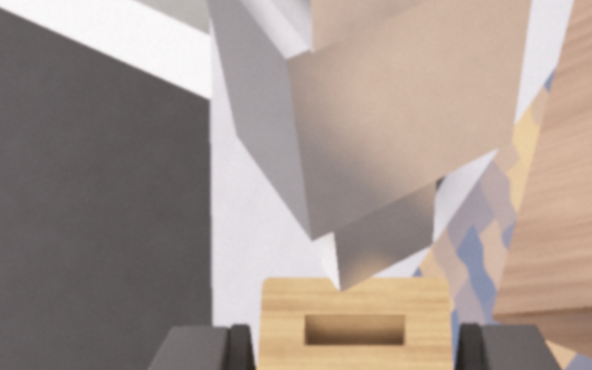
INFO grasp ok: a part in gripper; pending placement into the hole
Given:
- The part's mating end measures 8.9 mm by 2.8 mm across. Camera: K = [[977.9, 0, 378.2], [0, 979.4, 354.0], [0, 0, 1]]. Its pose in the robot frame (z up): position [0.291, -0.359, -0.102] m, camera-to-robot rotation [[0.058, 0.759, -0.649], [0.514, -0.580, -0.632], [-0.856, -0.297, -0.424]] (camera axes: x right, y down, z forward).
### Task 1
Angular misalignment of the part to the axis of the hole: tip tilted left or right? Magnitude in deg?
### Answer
right, 2.2°

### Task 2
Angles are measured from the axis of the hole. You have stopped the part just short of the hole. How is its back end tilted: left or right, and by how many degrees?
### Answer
Left, 2.2°

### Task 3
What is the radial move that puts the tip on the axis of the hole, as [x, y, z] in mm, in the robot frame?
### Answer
[-0.2, -0.9, 1.7]

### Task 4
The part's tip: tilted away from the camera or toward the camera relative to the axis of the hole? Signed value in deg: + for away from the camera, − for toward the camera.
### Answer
-0.5

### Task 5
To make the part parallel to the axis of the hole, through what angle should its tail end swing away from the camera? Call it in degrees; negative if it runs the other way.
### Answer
-0.5

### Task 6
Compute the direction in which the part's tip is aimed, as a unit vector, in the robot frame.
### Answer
[-0.19, -0.82, -0.53]

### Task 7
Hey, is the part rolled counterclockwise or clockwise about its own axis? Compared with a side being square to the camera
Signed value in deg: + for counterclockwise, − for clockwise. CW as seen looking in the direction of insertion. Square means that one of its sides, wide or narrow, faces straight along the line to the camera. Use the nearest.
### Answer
29.5

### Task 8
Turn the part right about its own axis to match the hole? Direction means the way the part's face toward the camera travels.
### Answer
no

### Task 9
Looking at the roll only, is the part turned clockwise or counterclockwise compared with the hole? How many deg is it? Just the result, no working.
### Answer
counterclockwise, 31.0°
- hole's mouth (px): (355, 330)
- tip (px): (378, 257)
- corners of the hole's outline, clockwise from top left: (304, 314), (405, 314), (406, 346), (303, 346)
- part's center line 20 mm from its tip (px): (371, 77)
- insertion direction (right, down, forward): [-0.02, 0.48, 0.88]
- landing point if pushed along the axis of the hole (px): (376, 331)
